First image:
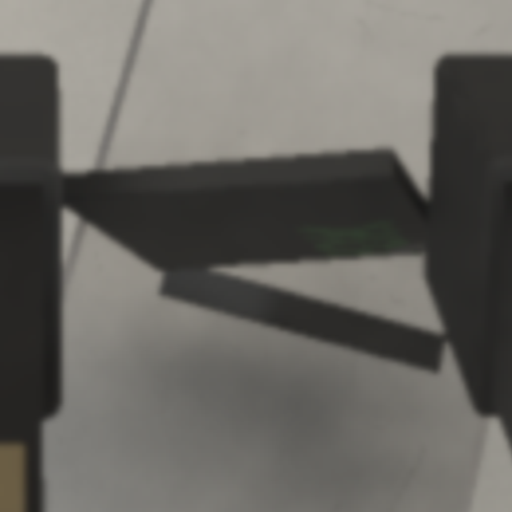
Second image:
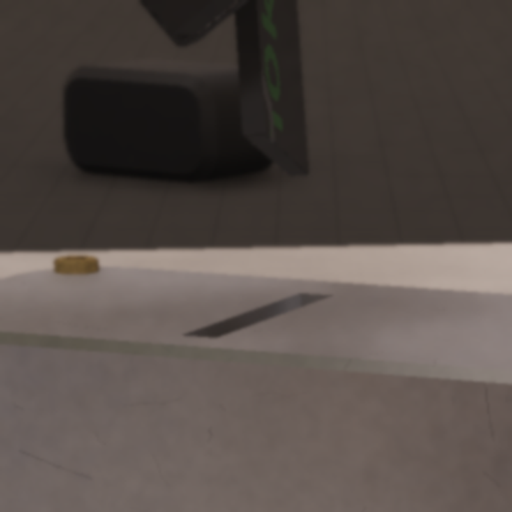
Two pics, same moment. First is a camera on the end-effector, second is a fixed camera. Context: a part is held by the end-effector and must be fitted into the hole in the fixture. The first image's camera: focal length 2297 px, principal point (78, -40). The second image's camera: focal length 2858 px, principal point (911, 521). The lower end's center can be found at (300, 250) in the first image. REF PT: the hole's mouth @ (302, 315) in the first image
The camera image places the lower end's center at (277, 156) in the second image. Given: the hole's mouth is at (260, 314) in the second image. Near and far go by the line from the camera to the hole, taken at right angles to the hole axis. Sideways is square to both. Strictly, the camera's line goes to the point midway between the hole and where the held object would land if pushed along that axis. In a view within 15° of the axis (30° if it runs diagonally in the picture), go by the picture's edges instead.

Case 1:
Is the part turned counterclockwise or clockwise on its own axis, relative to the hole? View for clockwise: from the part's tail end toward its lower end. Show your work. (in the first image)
Across its lower end, its midline runs from (158, 259) to (446, 240)
Matched to the hole, that would run from (162, 219) to (443, 283)
So it's rolled about 16° counterclockwise
So: counterclockwise

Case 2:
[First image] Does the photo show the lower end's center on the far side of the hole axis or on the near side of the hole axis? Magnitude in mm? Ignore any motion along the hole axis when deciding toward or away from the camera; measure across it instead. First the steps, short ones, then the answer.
The first image: lower end at (300, 250), hole at (302, 315)
The second image: lower end at (277, 156), hole at (260, 314)
Let g be the gap along the axis, d the offset away from the first image's camera, and s the offset to the right in the first image
s ≈ -2.2 mm
In the first image it looks 4.7 mm out along the axis: 0.26 g + 0.97 d + 0.02 s = 4.7
In the second image it looks 15.0 mm out along the axis: 0.98 g - 0.1 d - 0.14 s = 15.0
Solving: g = 15.1 mm, d = 0.8 mm
So: 0.8 mm to the far side

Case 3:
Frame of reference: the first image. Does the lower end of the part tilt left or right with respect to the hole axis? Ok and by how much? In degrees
12° right

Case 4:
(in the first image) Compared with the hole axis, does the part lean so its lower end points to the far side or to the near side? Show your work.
Lower end at (300, 250)
30 mm back along its center line: (226, 180)
If it were straight, that would be at (344, 137)
The difference has a component of 79.0 px to the near side
At about 13.53 px/mm, that's 79.0 / 13.53 = 5.8 mm
Its tail end leans asin(5.8 / 30) = 11° that way, so its lower end points to the far side
So: far side
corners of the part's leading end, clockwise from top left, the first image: (157, 247), (445, 228), (447, 253), (158, 272)
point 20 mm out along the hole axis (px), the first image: (328, 255)
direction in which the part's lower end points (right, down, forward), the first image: [0.26, 0.28, 0.92]
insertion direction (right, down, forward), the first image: [-0.01, 0.38, 0.92]
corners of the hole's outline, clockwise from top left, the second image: (179, 335), (300, 292), (334, 295), (216, 338)
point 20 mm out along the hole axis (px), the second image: (254, 105)
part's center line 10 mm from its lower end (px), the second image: (270, 53)
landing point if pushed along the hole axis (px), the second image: (281, 311)
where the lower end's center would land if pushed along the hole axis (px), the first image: (282, 295)
